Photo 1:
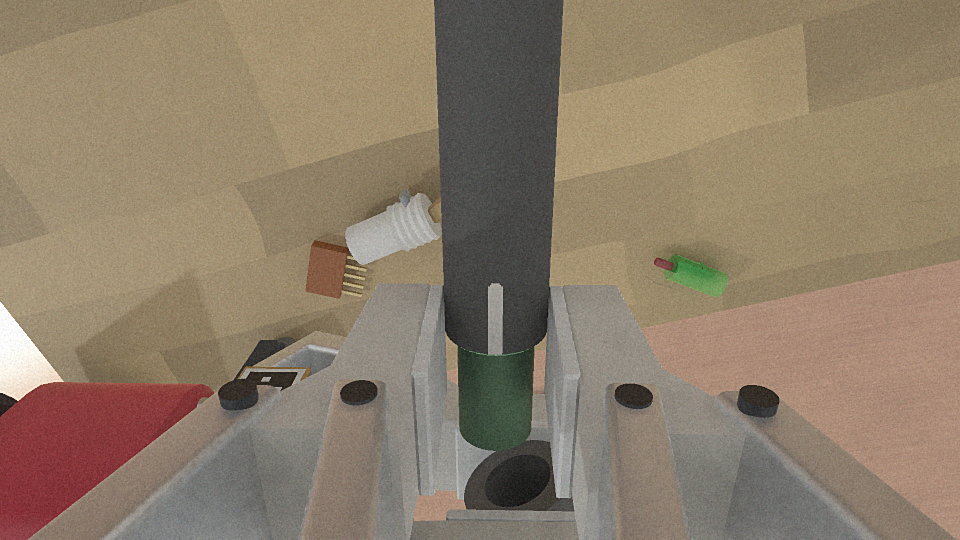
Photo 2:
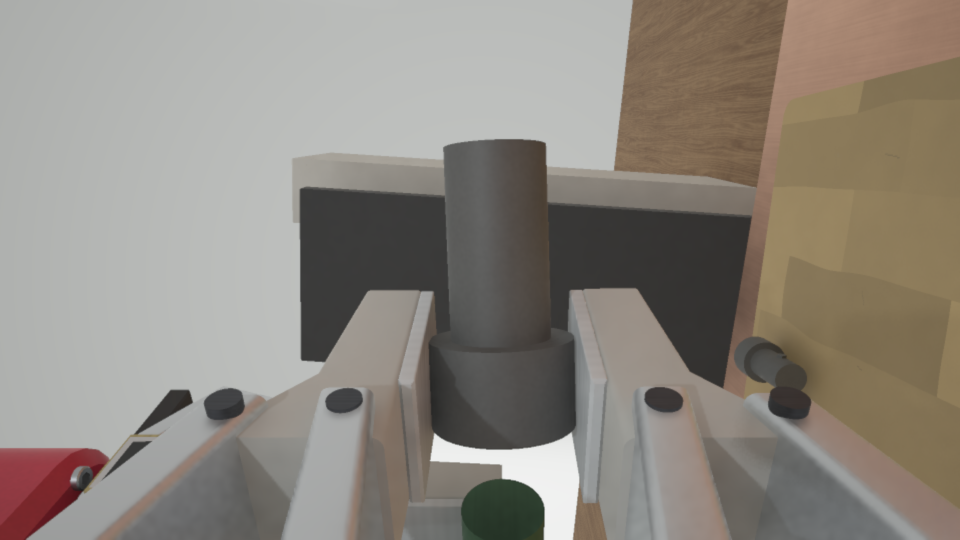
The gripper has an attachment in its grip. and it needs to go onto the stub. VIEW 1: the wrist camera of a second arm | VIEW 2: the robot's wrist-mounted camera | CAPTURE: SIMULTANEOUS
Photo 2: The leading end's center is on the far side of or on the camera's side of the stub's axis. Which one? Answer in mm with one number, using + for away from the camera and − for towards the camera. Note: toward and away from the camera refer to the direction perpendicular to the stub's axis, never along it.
5

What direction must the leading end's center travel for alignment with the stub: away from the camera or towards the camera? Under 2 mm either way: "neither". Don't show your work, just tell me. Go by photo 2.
Towards

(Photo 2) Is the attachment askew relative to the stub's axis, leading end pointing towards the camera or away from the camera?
Towards

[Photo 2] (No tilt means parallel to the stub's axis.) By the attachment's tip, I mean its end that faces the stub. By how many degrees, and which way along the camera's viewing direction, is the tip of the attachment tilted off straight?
20° toward the camera
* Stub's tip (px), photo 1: (495, 425)
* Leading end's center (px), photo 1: (517, 479)
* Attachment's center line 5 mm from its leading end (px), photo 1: (524, 496)
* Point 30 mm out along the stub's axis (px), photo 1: (494, 533)
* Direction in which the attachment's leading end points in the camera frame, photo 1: [-0.35, -0.86, -0.38]
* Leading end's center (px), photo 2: (503, 424)
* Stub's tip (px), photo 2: (503, 508)
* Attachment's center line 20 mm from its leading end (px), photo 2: (499, 307)
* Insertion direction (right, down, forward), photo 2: [0.02, 0.91, 0.42]
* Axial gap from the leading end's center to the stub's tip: 14 mm
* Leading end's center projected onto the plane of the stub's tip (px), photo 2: (504, 488)
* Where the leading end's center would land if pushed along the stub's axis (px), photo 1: (518, 425)
